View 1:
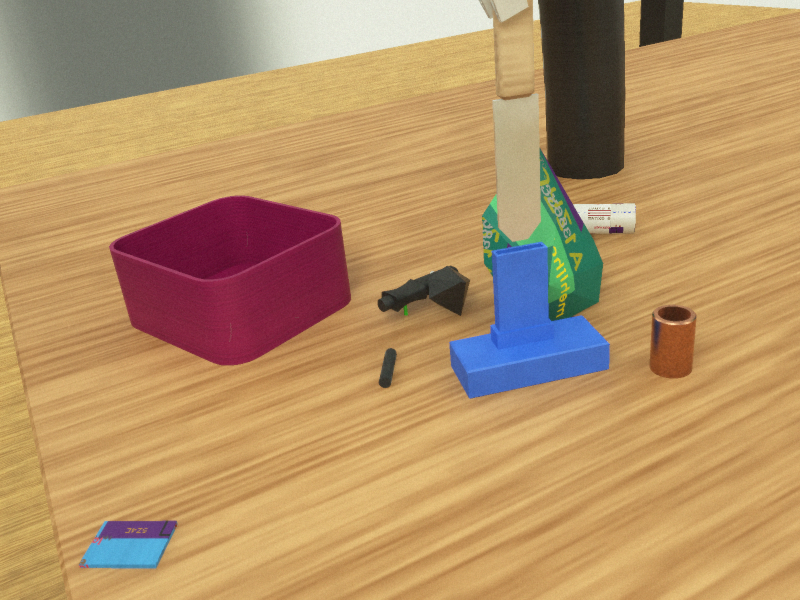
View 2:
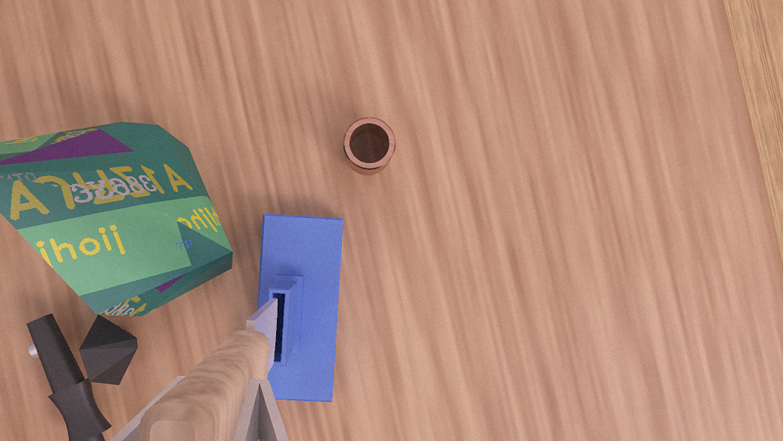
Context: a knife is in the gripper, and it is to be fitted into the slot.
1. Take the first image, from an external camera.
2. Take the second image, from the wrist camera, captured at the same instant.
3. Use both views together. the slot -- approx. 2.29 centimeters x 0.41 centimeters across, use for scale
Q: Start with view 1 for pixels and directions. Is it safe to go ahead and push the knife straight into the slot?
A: Yes. It's lined up and straight, so guide it straight in.
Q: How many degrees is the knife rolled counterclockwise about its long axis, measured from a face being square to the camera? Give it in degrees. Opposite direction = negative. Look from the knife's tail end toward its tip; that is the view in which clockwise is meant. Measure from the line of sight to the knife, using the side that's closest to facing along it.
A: 20
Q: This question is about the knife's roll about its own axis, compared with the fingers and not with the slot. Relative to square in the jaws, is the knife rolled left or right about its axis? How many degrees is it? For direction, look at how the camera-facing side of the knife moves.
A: 0 deg
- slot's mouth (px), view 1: (519, 248)
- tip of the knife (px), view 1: (519, 240)
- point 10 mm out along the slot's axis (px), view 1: (518, 229)
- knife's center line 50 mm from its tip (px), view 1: (516, 138)
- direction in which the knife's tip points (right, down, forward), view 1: [0.10, 0.89, 0.45]
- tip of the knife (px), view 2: (274, 327)
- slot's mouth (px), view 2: (276, 327)
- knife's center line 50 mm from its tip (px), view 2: (257, 351)
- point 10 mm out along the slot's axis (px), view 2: (273, 331)
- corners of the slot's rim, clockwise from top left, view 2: (272, 293), (284, 293), (280, 361), (268, 361)
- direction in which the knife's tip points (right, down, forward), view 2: [-0.05, 0.01, 1.00]
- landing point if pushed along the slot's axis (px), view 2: (276, 326)
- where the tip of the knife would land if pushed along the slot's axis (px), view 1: (520, 248)
